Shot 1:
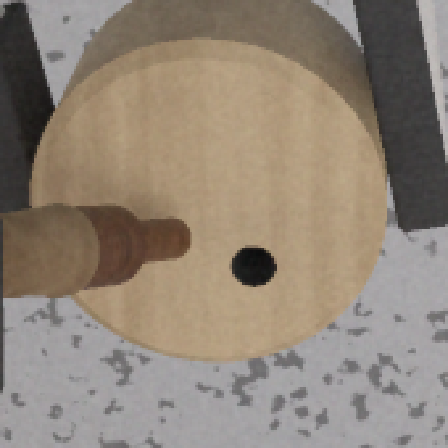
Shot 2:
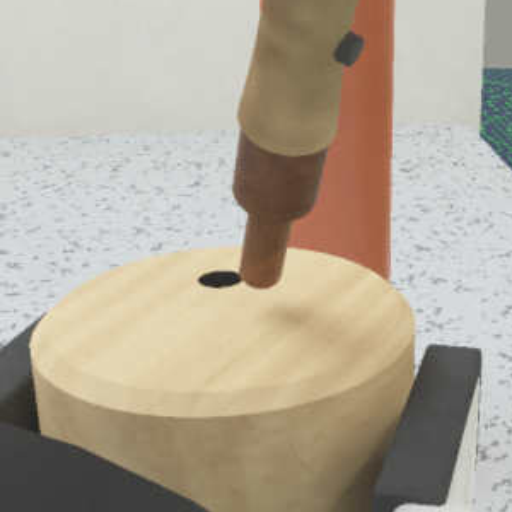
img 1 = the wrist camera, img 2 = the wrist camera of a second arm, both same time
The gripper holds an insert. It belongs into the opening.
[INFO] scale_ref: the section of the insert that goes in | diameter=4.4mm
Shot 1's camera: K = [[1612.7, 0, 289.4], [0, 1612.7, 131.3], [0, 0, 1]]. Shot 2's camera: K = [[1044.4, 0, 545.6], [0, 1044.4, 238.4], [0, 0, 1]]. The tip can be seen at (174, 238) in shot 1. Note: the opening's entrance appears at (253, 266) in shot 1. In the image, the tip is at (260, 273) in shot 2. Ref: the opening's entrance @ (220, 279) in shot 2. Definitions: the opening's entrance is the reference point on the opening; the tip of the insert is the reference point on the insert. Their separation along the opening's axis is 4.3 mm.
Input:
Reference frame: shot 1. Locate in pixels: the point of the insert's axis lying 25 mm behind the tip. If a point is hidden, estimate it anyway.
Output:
(47, 251)
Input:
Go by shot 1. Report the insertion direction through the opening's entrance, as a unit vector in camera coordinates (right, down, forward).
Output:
[0.05, -0.39, 0.92]
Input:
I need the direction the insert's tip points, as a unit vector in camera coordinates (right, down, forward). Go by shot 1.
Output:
[0.40, 0.01, 0.92]
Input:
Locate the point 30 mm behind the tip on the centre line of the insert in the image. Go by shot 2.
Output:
(298, 63)
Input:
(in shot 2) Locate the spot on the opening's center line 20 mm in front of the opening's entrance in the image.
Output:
(211, 108)
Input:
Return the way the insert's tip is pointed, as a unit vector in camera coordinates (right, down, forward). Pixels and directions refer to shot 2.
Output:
[-0.31, 0.62, 0.72]
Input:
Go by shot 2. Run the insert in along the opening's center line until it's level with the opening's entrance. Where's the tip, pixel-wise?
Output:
(261, 309)
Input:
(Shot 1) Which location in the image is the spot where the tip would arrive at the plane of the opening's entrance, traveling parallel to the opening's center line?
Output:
(178, 220)
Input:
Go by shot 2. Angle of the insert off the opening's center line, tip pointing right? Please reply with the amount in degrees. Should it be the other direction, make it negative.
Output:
-6.7
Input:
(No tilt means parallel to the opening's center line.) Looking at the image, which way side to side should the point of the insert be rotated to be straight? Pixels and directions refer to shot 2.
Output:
Right
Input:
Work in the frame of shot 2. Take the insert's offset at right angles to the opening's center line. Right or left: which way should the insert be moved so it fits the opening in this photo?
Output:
left
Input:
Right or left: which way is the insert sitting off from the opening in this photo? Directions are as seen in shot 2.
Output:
right
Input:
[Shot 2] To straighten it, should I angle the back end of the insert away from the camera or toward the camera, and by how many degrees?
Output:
Away from the camera, 30.3 degrees
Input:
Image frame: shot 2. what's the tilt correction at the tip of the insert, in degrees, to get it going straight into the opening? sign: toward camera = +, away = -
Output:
+30.3°
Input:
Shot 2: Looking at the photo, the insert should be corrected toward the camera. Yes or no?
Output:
No
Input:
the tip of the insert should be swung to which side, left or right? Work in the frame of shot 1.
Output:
left
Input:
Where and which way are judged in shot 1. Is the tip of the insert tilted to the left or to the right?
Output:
The tip is tilted to the right.
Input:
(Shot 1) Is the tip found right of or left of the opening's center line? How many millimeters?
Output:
left, 9 mm
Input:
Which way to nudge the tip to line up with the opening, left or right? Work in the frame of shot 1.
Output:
right
